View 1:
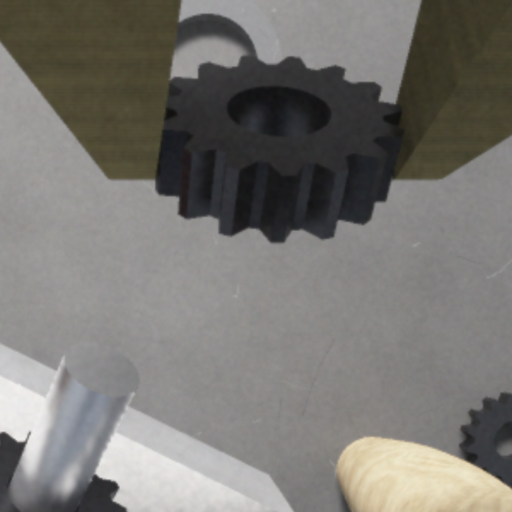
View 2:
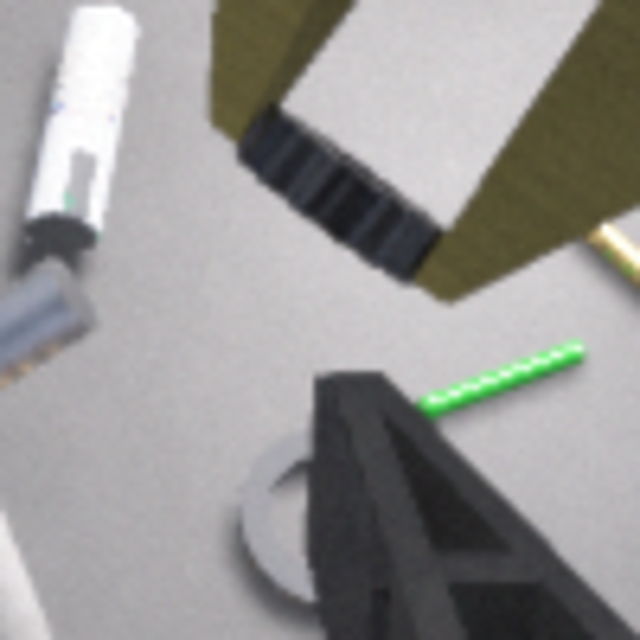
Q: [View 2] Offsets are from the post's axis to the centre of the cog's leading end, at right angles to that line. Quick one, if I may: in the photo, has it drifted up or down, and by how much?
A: Down, 8.8 mm
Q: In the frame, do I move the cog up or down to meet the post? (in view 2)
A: up
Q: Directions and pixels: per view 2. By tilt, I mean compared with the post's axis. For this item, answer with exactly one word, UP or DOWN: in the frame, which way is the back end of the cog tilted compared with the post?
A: UP
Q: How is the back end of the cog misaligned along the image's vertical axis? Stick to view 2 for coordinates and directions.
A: Tilted up
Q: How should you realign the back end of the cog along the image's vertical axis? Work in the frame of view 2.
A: Tilt it down
